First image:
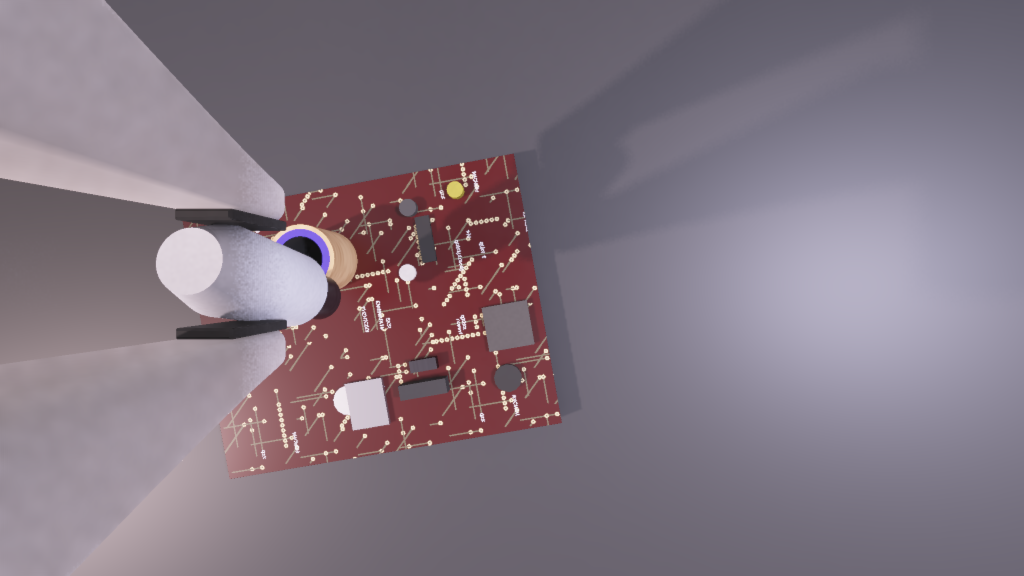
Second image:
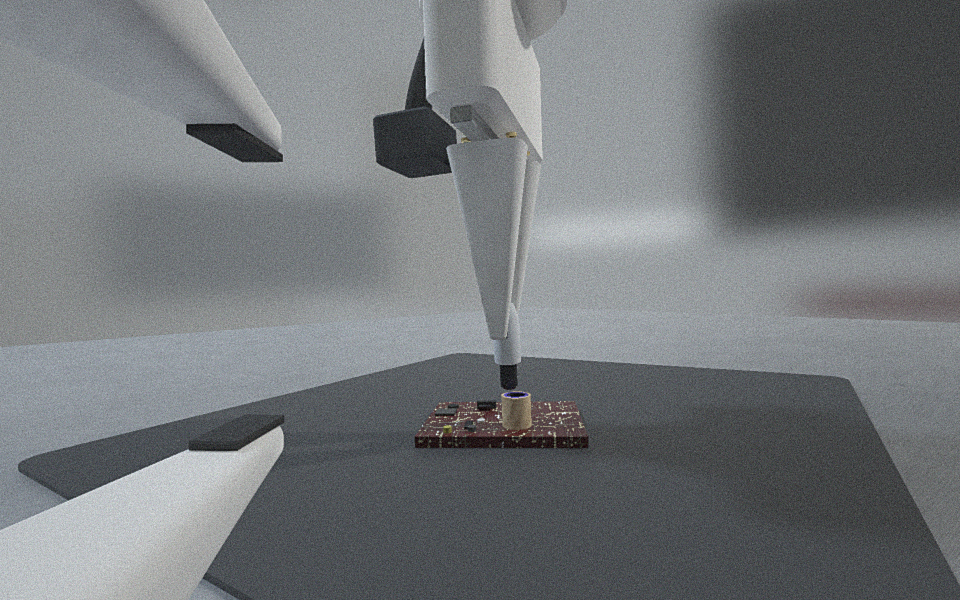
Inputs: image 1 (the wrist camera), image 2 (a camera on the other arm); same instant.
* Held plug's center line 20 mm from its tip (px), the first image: (275, 285)
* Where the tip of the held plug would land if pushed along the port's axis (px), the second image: (509, 390)
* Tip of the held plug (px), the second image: (509, 387)
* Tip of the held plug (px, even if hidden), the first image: (321, 297)
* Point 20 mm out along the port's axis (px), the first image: (250, 253)
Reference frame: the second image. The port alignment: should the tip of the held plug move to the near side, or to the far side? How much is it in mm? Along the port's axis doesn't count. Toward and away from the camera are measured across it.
8.8 mm to the near side
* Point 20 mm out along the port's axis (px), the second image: (514, 353)
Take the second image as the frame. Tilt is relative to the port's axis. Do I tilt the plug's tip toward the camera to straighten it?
Yes.
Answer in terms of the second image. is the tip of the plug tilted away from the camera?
yes
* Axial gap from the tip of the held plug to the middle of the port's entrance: 1.5 mm
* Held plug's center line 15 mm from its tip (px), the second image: (507, 359)
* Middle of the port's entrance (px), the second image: (516, 394)
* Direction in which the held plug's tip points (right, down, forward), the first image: [0.04, 0.12, 0.99]
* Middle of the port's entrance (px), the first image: (300, 258)
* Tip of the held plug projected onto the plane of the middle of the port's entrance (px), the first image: (324, 297)
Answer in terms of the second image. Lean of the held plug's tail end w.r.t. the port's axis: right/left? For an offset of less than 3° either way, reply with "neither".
neither
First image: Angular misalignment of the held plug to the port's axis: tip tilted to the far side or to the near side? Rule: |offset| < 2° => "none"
none
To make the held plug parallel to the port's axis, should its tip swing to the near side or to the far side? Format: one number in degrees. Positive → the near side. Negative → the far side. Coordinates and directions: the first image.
0
